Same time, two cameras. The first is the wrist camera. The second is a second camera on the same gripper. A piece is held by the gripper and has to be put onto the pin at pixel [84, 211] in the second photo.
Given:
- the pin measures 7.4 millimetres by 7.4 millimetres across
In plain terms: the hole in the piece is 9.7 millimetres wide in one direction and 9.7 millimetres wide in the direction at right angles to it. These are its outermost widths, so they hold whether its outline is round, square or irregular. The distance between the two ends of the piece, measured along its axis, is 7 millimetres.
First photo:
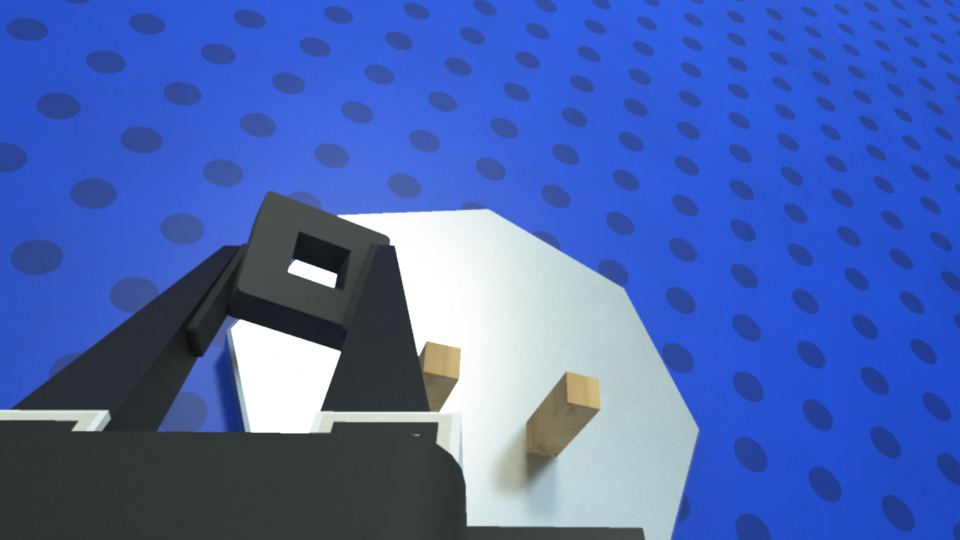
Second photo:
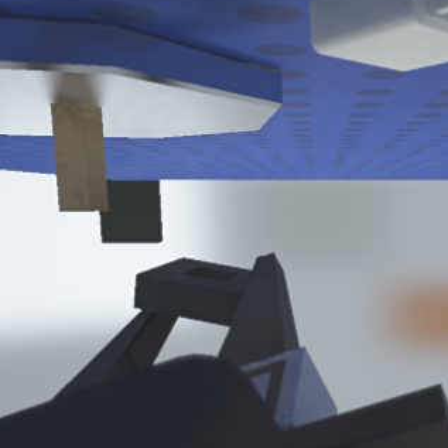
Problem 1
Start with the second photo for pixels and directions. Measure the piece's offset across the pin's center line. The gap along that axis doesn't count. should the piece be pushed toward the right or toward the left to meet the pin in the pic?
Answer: toward the left
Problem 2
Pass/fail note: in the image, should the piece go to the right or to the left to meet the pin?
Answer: To the left
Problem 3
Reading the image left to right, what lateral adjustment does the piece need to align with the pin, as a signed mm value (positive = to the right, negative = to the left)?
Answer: -26.0 mm
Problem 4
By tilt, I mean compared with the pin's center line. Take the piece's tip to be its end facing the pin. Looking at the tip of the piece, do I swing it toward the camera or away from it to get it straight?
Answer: Away
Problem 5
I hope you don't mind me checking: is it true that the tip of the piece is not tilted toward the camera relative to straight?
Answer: No
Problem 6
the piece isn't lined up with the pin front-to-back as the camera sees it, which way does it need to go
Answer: back, away from the camera
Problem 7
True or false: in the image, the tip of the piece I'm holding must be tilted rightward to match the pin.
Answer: False
